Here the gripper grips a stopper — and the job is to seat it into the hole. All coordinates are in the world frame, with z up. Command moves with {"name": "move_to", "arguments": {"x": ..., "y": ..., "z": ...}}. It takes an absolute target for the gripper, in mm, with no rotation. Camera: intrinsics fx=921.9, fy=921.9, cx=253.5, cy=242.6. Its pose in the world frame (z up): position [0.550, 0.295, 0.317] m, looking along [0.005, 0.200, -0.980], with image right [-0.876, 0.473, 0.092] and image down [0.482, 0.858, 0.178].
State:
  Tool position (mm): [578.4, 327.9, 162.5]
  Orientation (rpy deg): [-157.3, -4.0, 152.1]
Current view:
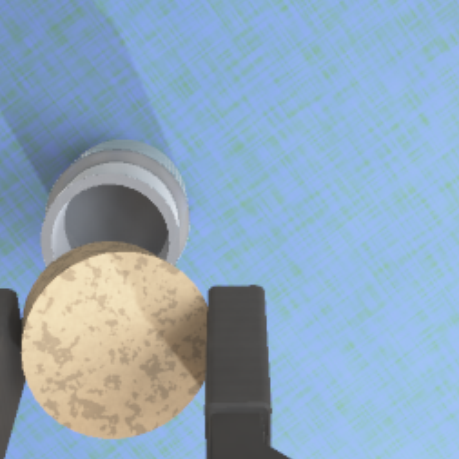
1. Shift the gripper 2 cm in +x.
{"name": "move_to", "arguments": {"x": 598.4, "y": 327.9, "z": 162.5}}

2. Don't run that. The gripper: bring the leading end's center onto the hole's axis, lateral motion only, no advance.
{"name": "move_to", "arguments": {"x": 579.0, "y": 327.1, "z": 162.5}}
